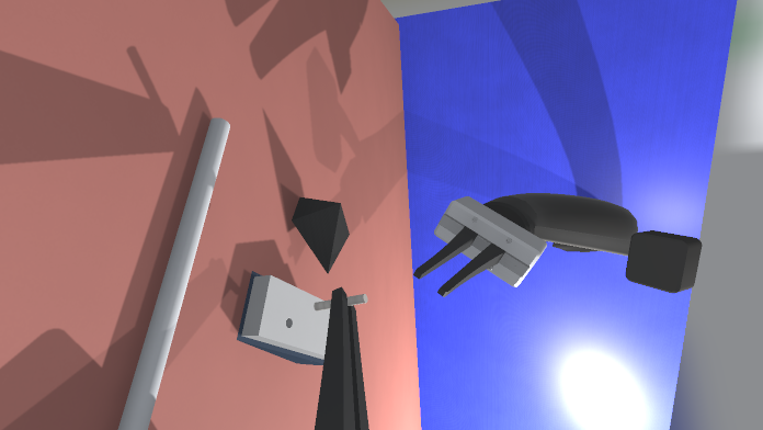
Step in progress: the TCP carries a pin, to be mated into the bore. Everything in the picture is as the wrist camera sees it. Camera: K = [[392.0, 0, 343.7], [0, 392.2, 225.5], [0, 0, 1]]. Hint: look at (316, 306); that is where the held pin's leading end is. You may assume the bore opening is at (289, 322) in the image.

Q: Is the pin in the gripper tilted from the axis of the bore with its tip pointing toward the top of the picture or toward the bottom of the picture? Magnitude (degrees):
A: Down, 5.5 degrees
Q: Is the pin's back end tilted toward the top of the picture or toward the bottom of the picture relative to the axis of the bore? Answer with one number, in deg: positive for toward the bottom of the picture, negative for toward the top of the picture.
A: -5.5
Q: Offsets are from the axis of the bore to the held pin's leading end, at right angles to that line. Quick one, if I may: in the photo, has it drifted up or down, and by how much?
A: Up, 7.2 mm
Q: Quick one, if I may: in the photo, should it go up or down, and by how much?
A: Down, 7.2 mm
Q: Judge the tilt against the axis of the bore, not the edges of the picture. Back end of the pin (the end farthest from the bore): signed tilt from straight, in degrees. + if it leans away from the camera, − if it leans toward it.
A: 4.5°
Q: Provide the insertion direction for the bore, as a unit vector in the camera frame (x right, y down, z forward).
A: [-0.83, 0.15, 0.53]
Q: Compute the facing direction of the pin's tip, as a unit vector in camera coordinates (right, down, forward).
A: [-0.87, 0.23, 0.44]
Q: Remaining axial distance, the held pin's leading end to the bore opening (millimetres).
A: 17.3 mm
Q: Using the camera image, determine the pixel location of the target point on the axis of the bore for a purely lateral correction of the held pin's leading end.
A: (316, 322)
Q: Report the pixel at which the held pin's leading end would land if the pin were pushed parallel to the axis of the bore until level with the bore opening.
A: (288, 308)
